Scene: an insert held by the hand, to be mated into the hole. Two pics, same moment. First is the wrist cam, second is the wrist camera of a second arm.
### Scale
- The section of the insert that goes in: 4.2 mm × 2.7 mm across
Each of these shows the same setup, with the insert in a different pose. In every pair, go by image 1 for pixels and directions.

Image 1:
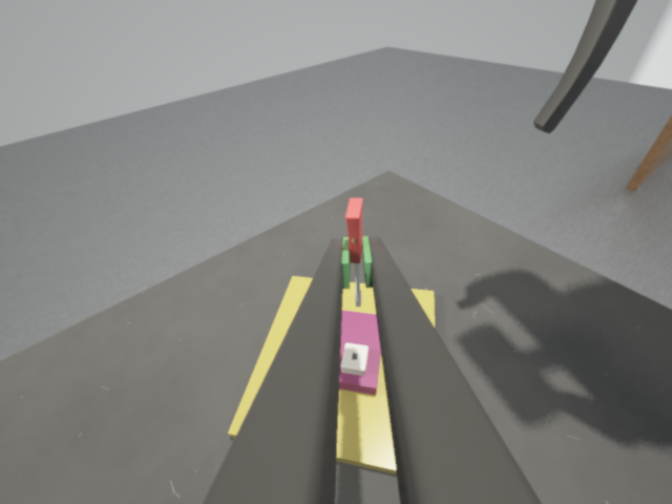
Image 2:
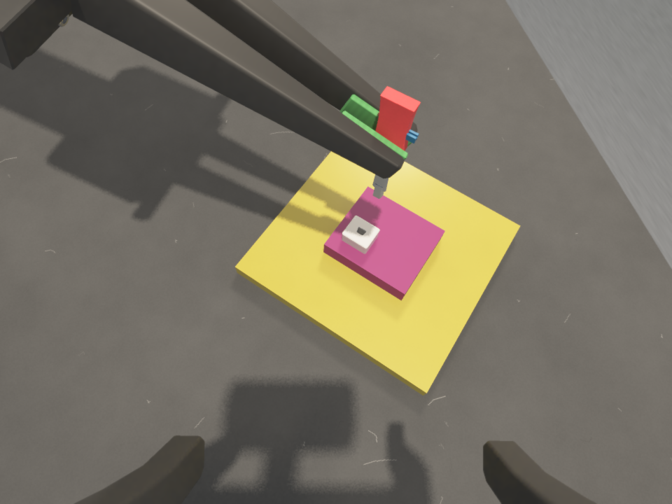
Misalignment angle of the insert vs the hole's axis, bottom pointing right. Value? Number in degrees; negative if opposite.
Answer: 0

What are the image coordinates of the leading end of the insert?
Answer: [358, 304]

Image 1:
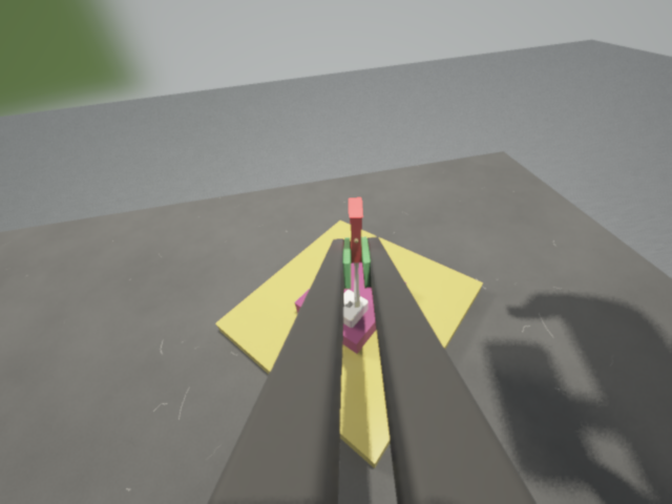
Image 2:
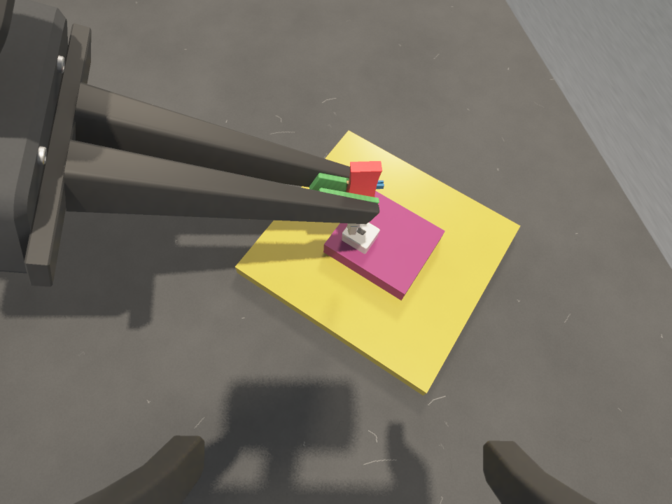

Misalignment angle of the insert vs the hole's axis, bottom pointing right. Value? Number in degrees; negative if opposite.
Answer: -1

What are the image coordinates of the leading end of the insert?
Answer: [357, 304]

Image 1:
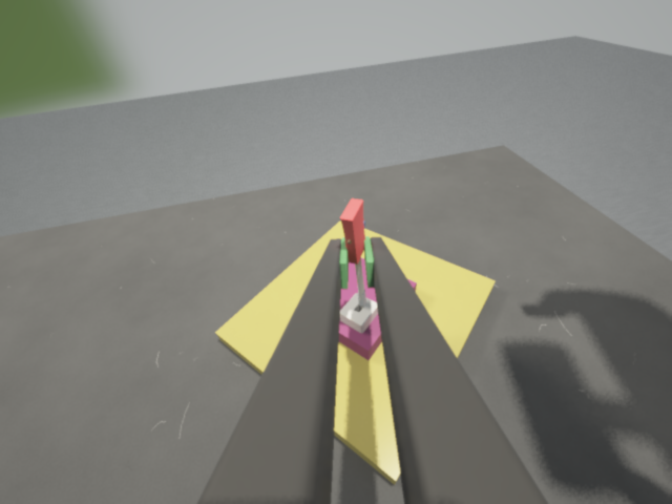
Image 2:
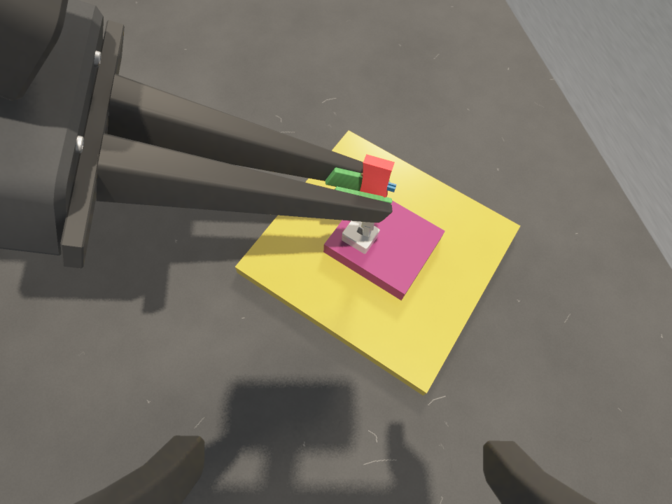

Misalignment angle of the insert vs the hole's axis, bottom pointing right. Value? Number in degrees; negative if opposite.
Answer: 3

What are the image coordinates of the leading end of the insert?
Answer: [362, 302]

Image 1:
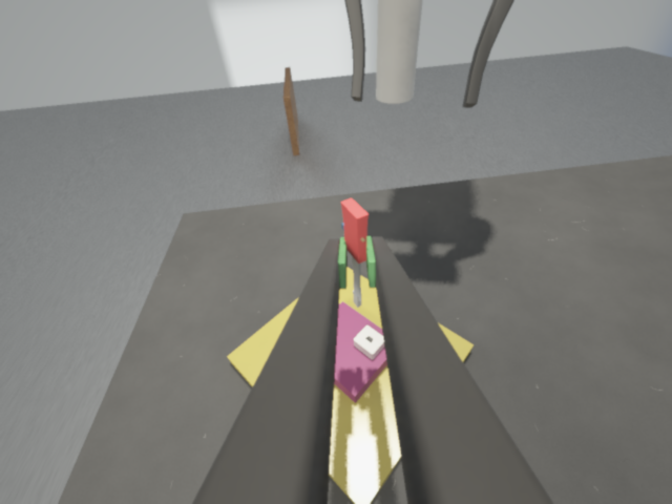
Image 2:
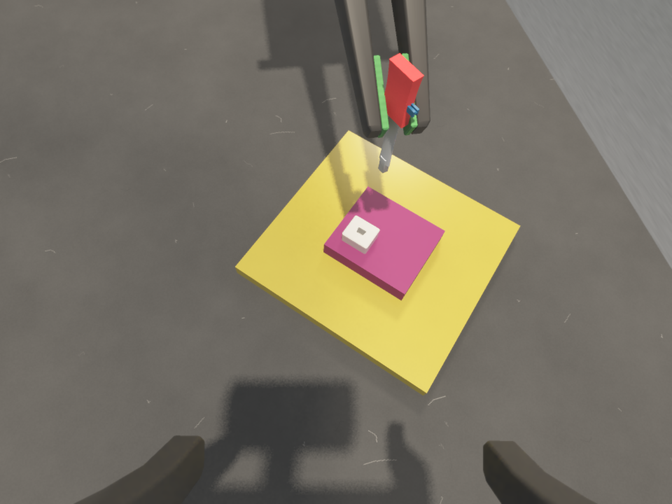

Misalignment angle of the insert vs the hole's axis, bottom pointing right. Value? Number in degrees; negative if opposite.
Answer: 0

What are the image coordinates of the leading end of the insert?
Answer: [357, 303]
